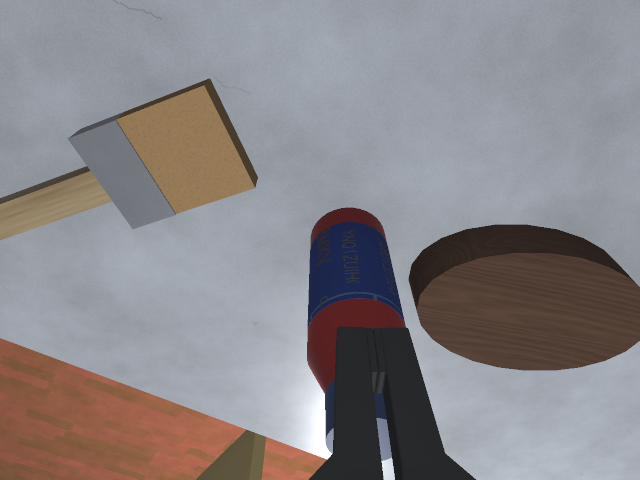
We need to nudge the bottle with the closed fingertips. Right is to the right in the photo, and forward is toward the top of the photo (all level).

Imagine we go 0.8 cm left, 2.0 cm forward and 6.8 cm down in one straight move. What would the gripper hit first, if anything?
Nothing
